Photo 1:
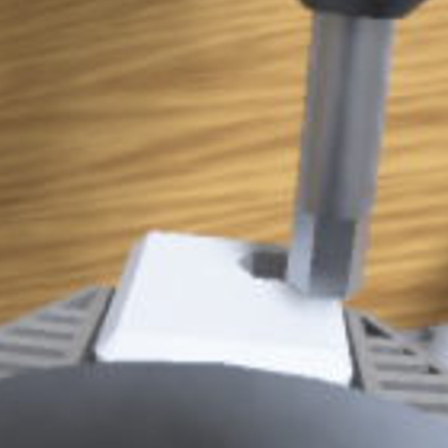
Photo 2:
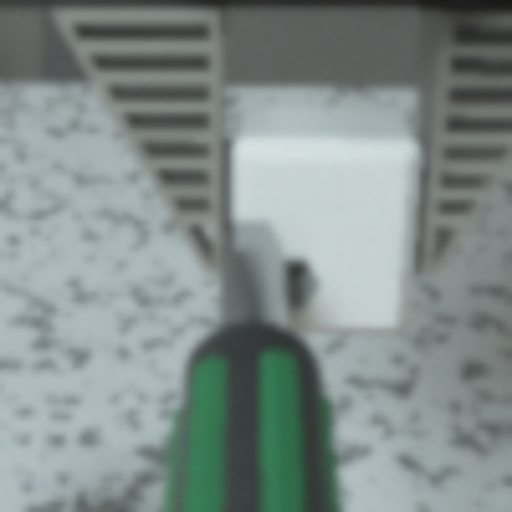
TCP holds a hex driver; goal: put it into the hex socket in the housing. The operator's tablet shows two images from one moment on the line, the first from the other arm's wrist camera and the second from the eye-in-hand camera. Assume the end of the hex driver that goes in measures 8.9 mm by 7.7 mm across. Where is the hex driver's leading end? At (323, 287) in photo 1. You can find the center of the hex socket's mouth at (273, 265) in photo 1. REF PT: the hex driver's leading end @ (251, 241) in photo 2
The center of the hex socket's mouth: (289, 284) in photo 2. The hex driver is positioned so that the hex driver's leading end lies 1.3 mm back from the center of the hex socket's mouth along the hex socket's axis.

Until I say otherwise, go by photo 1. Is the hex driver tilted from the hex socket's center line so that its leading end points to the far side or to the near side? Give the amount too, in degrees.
Near side, 2°
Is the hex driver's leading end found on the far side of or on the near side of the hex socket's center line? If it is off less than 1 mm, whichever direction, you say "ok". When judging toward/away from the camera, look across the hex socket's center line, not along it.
Near side
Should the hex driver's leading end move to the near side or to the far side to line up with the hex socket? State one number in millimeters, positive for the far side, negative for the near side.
7.3
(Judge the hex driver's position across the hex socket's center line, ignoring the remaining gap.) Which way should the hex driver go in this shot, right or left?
It should go left.
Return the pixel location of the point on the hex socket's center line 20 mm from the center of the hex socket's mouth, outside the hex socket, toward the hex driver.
(291, 110)
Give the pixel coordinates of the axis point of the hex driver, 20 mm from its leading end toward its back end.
(343, 119)
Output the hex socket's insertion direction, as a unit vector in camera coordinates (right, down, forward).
[-0.08, 0.93, 0.37]
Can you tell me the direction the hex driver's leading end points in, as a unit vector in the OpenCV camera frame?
[-0.07, 0.94, 0.33]
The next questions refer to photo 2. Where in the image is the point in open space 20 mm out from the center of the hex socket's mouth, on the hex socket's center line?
(291, 355)
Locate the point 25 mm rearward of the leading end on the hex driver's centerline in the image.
(252, 335)
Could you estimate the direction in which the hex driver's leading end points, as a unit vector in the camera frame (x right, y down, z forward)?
[0.03, -0.45, 0.89]
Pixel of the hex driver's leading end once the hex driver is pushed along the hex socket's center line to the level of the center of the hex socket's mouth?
(251, 237)
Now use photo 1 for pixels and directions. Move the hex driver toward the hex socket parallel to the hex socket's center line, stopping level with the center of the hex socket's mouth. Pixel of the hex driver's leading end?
(322, 297)
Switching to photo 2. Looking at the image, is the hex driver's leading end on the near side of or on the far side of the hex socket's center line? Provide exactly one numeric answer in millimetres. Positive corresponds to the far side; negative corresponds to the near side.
-7.9
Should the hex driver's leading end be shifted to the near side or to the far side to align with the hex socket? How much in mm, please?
Far side, 7.9 mm
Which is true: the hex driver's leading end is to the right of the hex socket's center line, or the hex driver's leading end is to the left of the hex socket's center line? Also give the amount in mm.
Left, 5.5 mm
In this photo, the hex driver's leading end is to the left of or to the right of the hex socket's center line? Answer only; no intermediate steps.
Left
